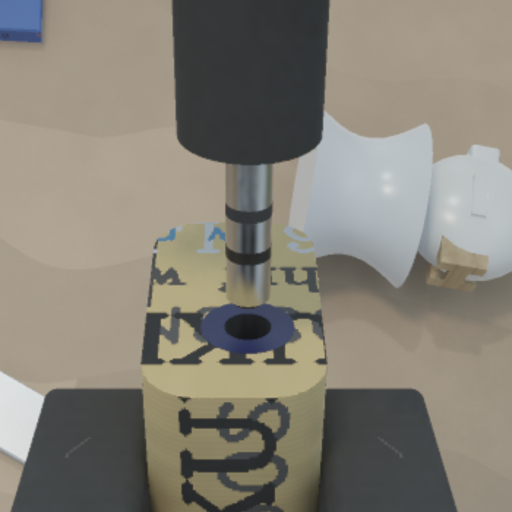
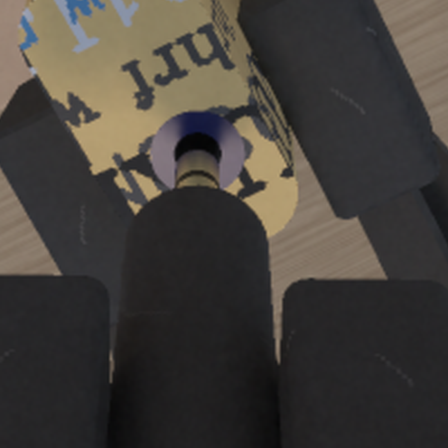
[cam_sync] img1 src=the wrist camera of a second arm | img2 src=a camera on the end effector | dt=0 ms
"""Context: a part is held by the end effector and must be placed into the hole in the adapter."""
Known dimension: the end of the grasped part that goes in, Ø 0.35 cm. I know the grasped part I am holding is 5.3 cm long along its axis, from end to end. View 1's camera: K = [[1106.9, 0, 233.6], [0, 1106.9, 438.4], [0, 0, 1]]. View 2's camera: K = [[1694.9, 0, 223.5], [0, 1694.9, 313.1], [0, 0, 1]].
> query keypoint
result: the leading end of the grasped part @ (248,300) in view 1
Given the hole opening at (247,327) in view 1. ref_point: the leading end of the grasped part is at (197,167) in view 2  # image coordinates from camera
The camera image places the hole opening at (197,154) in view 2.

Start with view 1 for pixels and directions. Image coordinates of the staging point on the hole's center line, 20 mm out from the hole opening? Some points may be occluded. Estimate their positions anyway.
(250,84)
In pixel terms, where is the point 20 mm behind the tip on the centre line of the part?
(250,48)
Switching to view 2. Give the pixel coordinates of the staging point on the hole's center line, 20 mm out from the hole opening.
(196,274)
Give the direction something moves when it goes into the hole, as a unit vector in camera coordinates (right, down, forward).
[-0.01, -0.50, 0.87]
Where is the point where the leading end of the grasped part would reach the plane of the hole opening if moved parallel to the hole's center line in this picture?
(197,154)
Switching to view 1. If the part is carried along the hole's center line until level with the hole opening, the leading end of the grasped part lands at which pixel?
(247,327)
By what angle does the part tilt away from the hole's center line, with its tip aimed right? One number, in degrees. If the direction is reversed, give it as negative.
0
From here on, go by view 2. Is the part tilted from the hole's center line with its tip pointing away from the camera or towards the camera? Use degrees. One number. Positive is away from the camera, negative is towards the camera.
0
